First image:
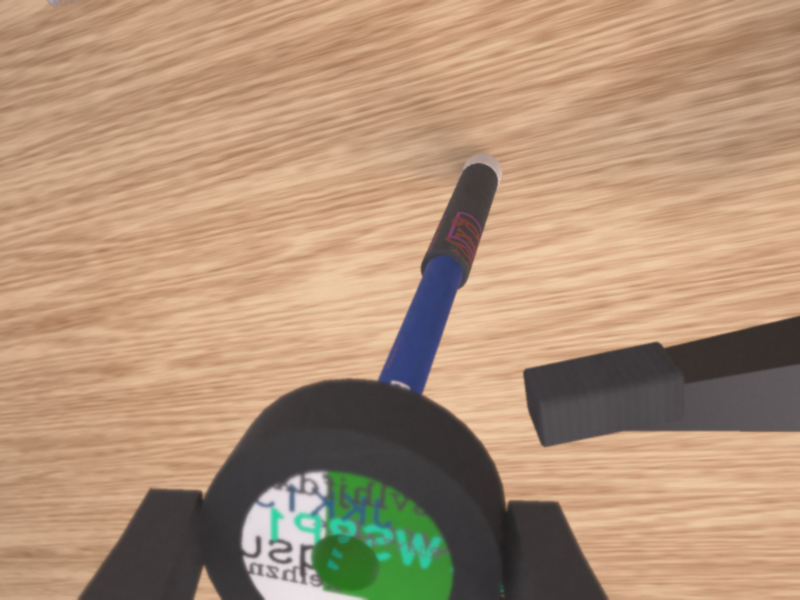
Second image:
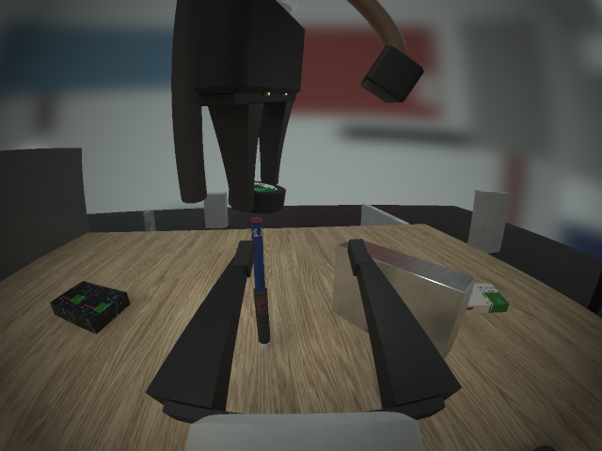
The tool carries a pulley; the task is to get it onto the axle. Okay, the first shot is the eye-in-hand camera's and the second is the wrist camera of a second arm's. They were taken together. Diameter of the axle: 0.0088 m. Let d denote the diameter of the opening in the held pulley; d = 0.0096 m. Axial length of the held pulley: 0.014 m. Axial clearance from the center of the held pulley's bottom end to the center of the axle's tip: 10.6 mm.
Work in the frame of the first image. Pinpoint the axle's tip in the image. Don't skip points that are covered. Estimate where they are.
(375, 449)

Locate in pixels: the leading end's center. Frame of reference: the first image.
(367, 497)

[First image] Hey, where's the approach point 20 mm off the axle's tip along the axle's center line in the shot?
(339, 546)

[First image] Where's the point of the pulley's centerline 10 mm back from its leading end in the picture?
(352, 542)

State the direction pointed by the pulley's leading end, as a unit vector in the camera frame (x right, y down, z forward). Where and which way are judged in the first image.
[0.18, -0.37, 0.91]

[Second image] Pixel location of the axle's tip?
(256, 218)

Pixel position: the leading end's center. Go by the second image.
(255, 204)

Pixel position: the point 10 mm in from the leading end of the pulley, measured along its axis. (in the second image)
(257, 192)

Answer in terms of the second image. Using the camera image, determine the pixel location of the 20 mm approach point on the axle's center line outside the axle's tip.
(255, 192)

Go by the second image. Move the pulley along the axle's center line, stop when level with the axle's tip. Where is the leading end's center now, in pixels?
(256, 218)

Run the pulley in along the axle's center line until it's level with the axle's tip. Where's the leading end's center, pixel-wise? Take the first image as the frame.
(385, 450)

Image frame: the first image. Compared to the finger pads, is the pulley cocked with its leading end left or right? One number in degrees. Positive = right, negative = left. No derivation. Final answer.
12

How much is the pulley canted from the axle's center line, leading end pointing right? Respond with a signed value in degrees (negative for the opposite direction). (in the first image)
-1

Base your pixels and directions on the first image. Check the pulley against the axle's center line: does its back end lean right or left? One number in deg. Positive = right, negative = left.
1

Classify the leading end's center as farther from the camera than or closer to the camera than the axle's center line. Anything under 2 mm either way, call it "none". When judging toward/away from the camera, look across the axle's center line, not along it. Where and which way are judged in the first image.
none

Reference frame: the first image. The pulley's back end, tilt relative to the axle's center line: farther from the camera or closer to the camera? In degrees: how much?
Closer, 10 deg

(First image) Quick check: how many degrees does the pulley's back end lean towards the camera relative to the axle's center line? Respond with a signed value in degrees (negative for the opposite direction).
10

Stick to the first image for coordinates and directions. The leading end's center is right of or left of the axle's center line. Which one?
Right

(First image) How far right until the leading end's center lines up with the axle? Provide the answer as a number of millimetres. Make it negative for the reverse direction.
-1.4
